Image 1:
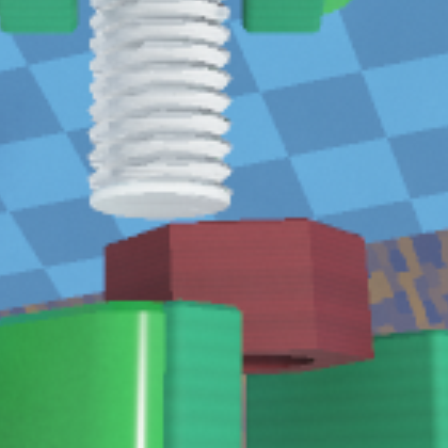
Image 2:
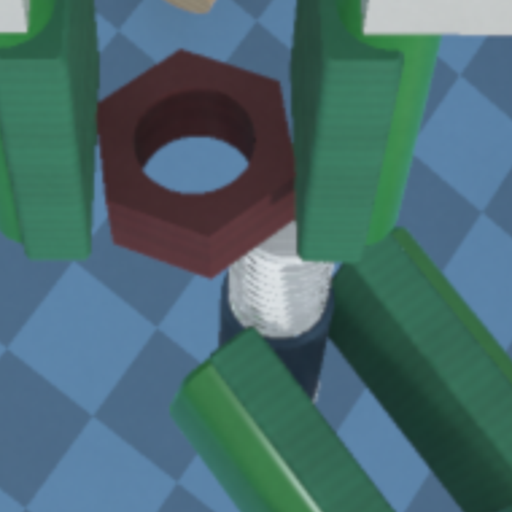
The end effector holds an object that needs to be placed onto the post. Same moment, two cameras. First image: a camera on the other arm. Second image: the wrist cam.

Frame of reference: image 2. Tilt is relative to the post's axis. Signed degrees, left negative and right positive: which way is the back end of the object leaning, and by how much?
-2°

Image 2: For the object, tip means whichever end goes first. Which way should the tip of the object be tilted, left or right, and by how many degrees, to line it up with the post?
Left, 2 degrees

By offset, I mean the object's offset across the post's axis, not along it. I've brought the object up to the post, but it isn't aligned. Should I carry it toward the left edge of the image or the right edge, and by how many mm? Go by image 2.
The right edge, 10 mm

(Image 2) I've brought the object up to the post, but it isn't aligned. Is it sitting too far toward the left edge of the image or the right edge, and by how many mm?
The left edge, 10 mm

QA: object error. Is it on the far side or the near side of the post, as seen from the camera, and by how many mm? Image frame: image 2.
Far side, 2 mm

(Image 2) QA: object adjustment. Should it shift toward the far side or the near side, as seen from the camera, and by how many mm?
Near side, 2 mm
